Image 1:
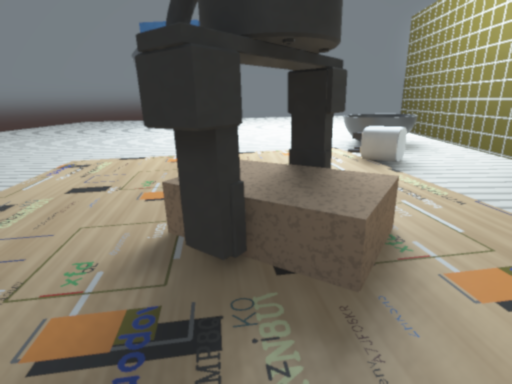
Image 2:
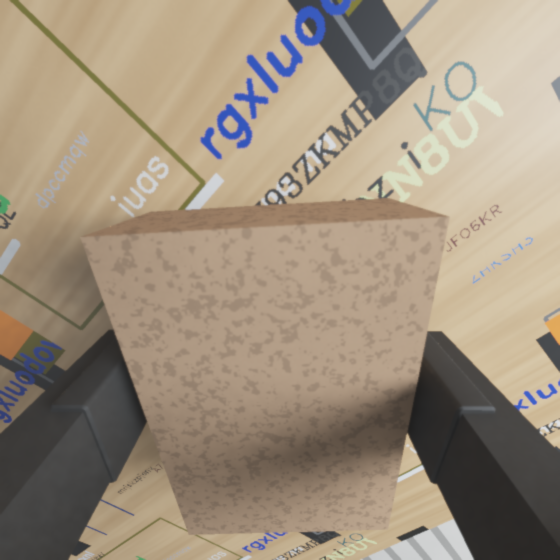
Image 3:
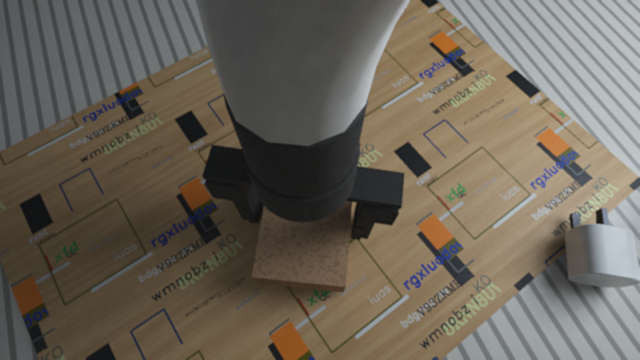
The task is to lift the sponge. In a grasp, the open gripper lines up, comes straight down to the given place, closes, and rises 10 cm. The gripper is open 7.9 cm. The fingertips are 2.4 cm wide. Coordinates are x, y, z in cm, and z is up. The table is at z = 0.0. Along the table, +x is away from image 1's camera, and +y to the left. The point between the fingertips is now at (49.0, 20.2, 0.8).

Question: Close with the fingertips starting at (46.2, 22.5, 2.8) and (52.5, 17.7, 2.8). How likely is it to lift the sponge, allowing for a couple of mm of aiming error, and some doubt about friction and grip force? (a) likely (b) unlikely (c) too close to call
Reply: c
